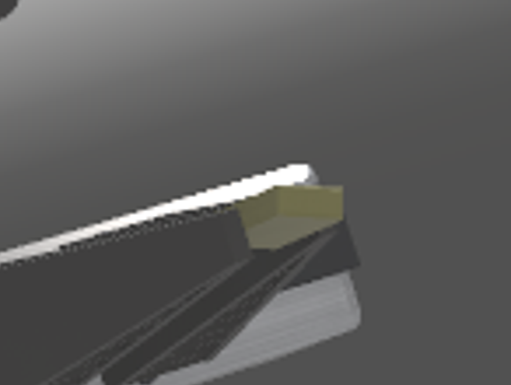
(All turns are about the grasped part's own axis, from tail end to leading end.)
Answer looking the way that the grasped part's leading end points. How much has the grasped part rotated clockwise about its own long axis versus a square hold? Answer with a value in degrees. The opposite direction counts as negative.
-19

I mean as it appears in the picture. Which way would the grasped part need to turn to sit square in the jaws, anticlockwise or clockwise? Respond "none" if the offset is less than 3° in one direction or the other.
anticlockwise
